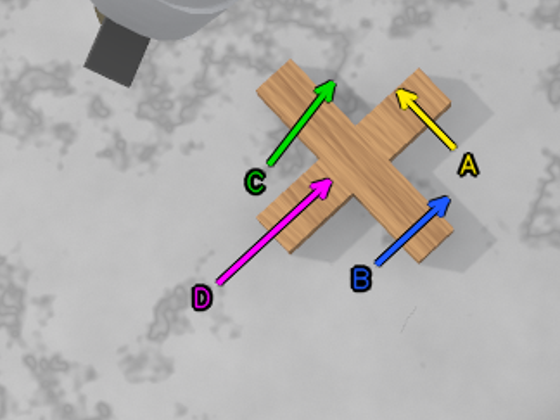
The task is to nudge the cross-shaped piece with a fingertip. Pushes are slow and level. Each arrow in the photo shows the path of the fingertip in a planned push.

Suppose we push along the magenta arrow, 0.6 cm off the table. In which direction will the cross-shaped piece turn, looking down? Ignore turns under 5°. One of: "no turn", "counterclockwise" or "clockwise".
no turn
